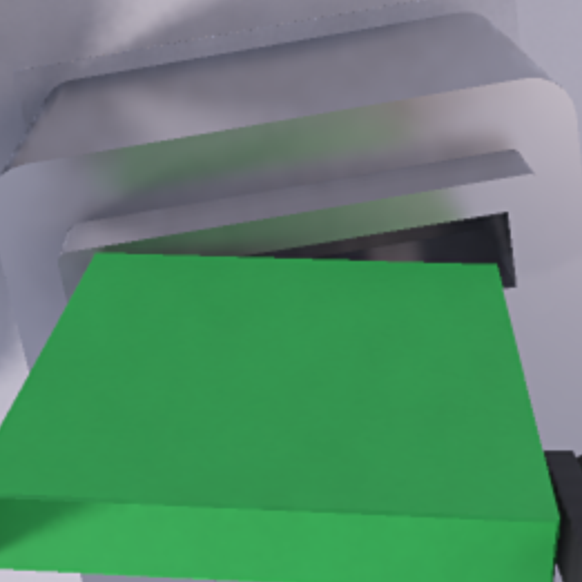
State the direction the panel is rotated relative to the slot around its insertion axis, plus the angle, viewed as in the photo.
clockwise, 10°
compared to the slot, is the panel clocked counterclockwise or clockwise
clockwise
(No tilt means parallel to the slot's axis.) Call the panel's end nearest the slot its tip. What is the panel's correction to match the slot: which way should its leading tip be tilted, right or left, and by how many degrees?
Left, 6 degrees
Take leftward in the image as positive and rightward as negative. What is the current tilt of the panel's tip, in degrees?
-6°
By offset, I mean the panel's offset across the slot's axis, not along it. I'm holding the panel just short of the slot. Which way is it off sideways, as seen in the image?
Left.
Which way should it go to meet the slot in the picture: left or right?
Right
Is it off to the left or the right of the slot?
left
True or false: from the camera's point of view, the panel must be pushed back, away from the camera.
True
